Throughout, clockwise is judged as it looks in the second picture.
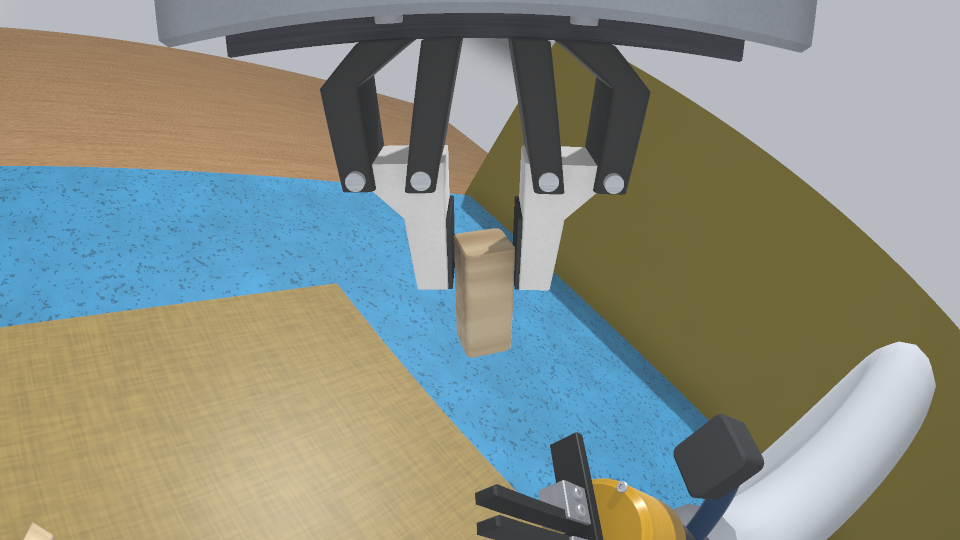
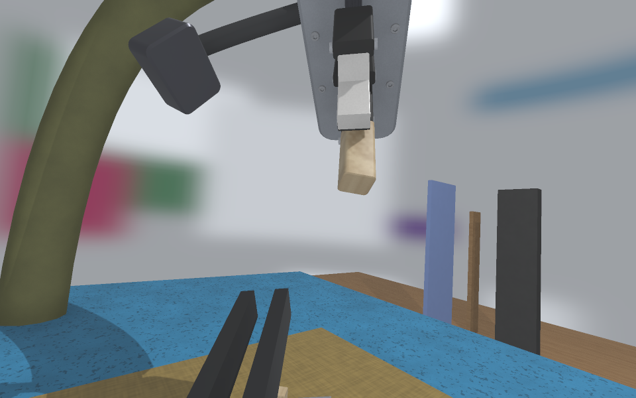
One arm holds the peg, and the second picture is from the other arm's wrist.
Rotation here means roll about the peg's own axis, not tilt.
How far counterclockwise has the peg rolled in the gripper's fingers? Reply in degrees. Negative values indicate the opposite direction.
-18
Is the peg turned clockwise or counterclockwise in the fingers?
Clockwise
